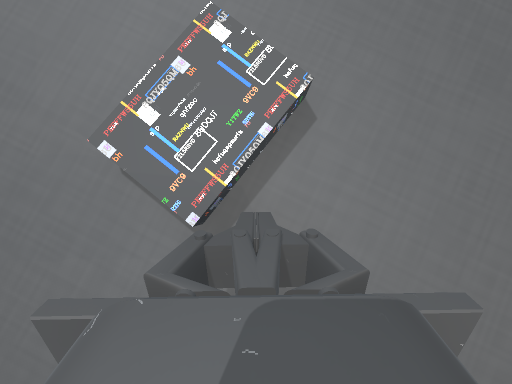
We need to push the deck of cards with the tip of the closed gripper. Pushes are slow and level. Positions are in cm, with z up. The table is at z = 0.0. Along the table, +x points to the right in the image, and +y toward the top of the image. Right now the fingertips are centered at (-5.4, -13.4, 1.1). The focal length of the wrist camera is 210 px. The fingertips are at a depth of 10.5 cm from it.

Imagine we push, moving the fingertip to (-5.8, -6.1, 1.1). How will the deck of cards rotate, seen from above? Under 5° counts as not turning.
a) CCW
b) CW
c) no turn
a

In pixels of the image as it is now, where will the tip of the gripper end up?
(247, 91)

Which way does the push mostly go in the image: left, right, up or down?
up

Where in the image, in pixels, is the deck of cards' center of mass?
(206, 116)

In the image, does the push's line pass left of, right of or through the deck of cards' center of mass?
Right of it
